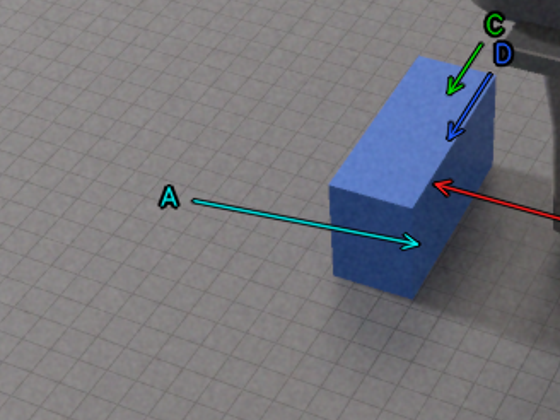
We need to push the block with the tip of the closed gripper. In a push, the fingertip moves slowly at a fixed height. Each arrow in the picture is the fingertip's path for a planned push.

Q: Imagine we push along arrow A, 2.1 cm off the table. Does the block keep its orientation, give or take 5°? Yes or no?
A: No
